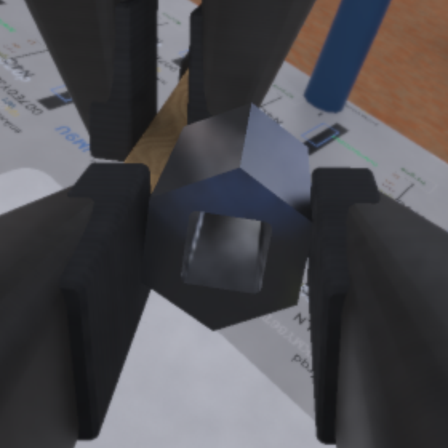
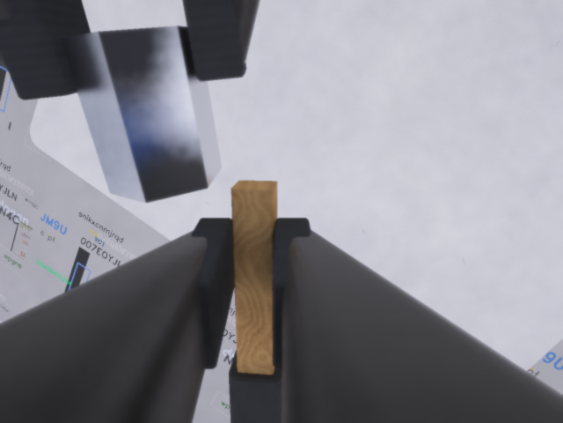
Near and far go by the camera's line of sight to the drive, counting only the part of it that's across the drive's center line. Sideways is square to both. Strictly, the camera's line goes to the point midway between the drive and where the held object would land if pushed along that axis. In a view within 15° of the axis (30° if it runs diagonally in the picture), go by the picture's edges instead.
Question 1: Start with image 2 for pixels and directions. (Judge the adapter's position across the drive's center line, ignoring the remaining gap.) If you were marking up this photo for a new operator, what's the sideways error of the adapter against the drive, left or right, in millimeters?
Left, 18 mm
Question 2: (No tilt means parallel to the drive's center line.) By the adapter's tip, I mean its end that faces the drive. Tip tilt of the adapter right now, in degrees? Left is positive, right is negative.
-7°
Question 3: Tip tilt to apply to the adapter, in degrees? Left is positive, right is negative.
+7°
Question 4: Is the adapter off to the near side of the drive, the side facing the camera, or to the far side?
near
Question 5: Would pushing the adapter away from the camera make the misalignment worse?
No
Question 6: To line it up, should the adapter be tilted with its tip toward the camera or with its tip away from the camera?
Tilt it 7° with its tip toward the camera.
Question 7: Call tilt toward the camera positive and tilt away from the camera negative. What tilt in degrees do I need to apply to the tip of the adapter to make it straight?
+7°
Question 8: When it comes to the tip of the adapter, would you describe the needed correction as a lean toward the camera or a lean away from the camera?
Toward
